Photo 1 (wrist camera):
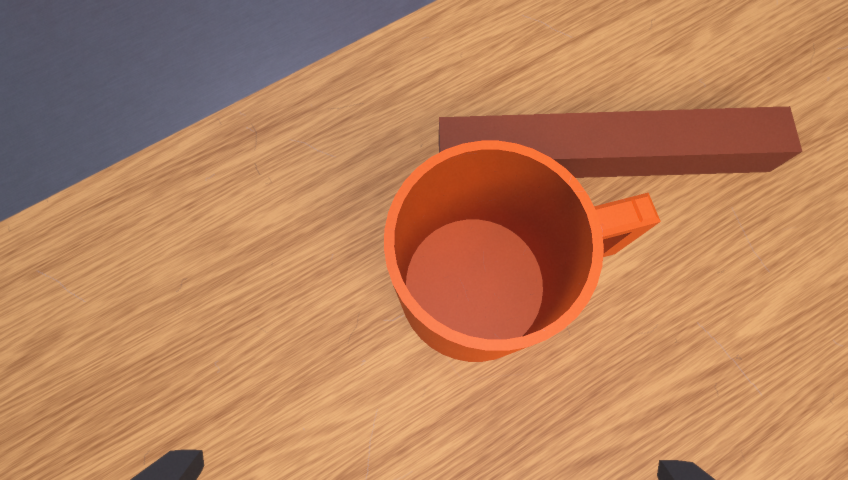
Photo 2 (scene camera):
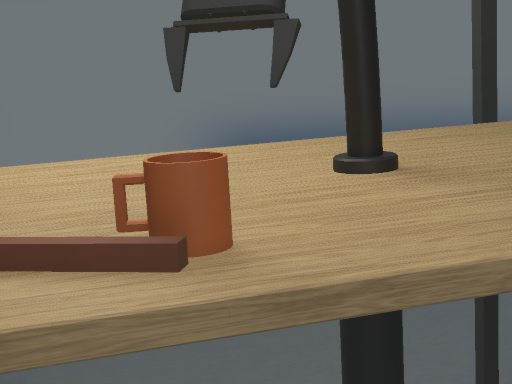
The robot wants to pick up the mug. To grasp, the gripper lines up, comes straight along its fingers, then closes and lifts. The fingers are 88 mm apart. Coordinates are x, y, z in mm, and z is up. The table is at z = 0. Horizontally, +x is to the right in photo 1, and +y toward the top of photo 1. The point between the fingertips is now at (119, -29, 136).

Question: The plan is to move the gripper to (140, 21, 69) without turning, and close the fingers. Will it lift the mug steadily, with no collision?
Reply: Yes

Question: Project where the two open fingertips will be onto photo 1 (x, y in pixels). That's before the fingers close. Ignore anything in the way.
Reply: (364, 275) and (614, 278)

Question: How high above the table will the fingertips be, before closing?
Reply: 69 mm

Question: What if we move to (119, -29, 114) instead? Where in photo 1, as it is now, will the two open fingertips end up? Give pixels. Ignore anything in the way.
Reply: (244, 444) and (617, 452)

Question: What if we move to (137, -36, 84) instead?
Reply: (341, 458) and (644, 464)

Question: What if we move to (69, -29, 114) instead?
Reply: (34, 444) and (402, 452)

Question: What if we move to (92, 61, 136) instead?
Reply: (143, 61) and (497, 63)

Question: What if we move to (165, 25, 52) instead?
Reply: (433, 275) and (661, 278)
